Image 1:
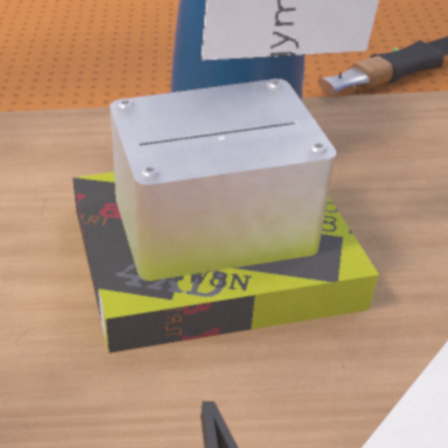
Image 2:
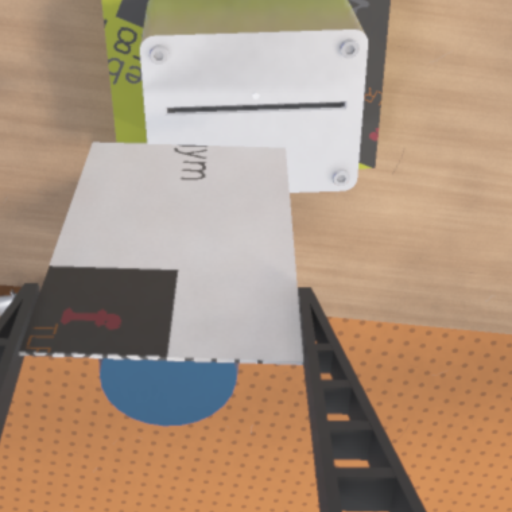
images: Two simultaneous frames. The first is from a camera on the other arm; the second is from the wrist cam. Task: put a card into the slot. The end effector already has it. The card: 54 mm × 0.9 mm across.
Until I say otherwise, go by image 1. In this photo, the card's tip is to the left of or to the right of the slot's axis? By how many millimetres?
right, 19.5 mm

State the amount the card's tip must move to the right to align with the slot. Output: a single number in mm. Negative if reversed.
-19.5

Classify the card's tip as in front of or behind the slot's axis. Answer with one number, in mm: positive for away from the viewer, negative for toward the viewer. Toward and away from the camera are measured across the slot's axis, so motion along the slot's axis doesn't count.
5.8

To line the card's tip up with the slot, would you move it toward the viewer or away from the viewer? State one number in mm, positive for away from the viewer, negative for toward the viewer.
-5.8

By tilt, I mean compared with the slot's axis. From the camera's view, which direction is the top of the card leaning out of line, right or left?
Right

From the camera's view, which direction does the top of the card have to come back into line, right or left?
Left

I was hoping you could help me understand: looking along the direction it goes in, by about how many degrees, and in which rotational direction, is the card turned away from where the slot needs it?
2° clockwise

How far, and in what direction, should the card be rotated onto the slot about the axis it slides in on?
2 degrees counterclockwise

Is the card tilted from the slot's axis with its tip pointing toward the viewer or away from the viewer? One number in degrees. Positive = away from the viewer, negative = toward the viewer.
-1

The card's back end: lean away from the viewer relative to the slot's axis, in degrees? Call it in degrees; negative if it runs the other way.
1

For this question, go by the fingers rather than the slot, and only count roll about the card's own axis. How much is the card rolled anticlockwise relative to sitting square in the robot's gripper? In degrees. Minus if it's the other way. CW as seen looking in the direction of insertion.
0
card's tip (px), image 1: [284, 54]
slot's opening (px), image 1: [218, 132]
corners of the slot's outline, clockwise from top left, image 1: [140, 141], [292, 120], [294, 123], [141, 144]
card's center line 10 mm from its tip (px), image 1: [290, 23]
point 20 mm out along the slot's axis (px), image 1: [221, 77]
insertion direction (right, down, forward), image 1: [0.04, 0.69, 0.72]
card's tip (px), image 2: [189, 146]
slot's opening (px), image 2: [255, 108]
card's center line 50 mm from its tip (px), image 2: [175, 249]
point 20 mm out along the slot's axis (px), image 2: [260, 138]
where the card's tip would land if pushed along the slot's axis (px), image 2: [189, 107]
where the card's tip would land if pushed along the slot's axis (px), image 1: [276, 126]

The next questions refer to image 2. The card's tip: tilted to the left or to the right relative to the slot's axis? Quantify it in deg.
right, 3°

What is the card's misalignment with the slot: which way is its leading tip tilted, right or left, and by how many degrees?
Right, 3 degrees
